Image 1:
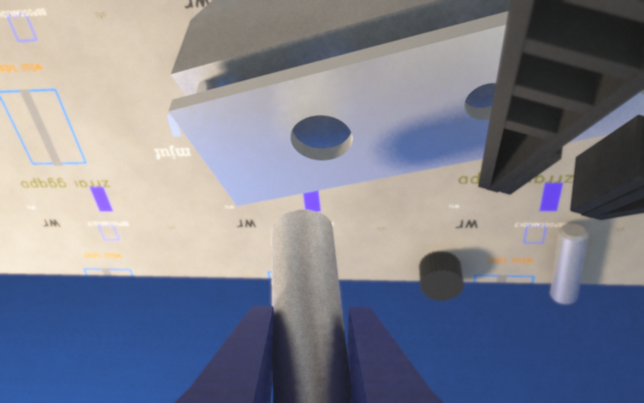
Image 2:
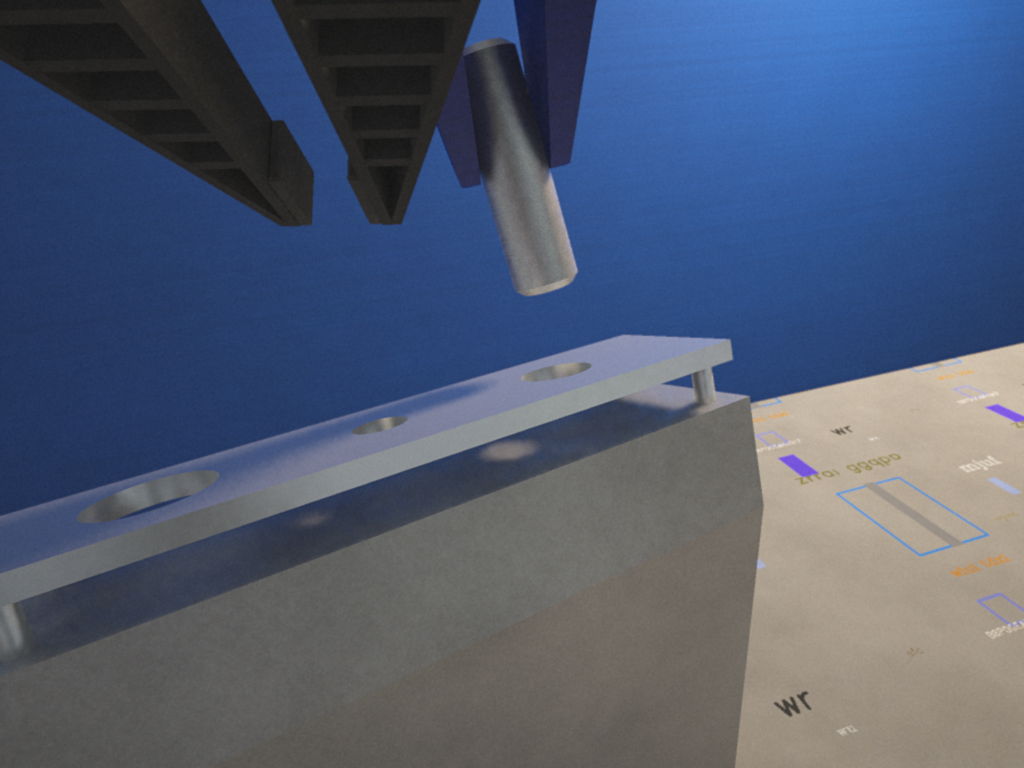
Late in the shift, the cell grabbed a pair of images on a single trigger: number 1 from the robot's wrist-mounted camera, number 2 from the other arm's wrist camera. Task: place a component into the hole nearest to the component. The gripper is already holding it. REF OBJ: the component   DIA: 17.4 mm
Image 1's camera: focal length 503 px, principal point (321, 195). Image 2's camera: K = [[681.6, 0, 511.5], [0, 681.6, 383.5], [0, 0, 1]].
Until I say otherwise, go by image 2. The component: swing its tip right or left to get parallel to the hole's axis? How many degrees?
Left, 5°
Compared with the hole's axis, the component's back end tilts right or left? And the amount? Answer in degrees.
Left, 5°
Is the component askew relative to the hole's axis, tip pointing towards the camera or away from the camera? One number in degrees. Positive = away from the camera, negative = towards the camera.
+4
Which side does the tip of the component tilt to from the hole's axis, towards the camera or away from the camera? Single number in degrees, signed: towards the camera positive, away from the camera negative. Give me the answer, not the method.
-4
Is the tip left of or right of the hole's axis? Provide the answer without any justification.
Right
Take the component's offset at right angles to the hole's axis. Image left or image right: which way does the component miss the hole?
Image right
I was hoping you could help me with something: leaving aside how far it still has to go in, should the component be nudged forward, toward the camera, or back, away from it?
forward
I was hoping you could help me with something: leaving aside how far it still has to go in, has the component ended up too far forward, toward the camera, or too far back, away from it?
back
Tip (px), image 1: (301, 224)
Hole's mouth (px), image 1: (321, 138)
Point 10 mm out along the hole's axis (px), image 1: (320, 164)
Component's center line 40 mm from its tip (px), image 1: (310, 358)
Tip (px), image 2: (548, 287)
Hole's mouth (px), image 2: (556, 371)
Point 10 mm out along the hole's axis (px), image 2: (548, 332)
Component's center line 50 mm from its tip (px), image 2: (492, 94)
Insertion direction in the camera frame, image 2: [0.19, 0.96, 0.20]
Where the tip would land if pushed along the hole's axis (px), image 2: (561, 359)
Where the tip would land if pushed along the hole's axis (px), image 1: (305, 173)
